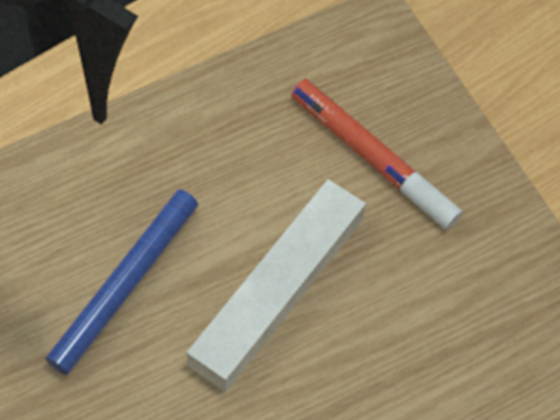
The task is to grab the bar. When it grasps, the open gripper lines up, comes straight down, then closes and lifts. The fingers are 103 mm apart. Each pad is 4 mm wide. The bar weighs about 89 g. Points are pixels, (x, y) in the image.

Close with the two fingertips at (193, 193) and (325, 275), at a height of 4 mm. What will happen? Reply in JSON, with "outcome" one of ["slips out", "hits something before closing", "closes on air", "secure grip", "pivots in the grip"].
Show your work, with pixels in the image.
Way in: clear.
The fingers overlap it by 18 mm from their tips.
Width at the pads: 30 mm
Once gripped, the pads press on it about 15° from head-on.
Weight: about 89 g
Center of mass: (278, 283), 25 mm horizontally from the middle of where it's gripped
The pads can hold that.
Answer: {"outcome": "secure grip"}
